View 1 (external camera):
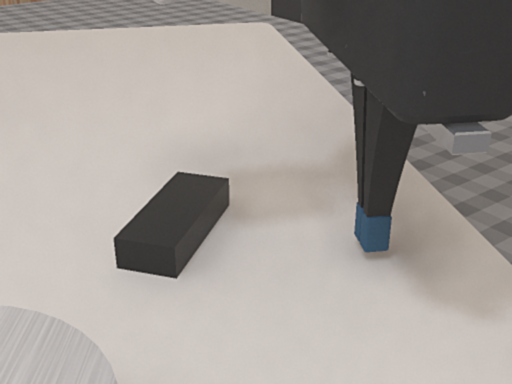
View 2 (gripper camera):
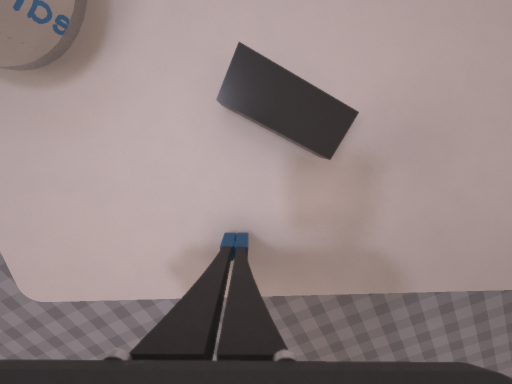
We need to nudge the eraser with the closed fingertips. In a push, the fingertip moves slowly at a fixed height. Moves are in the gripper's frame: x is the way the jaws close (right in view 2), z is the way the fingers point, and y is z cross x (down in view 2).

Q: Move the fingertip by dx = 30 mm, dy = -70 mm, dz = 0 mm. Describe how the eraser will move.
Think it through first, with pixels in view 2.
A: The push goes from [236, 239] to [295, 114].
In view 2, it goes mostly up.
The center of mass is at [286, 108].
The push's line passes right of the center of mass.
Pushing up, right of the center of mass, turns it counterclockwise.
Answer: It slides, and turns counterclockwise by about 25° (seen from above).
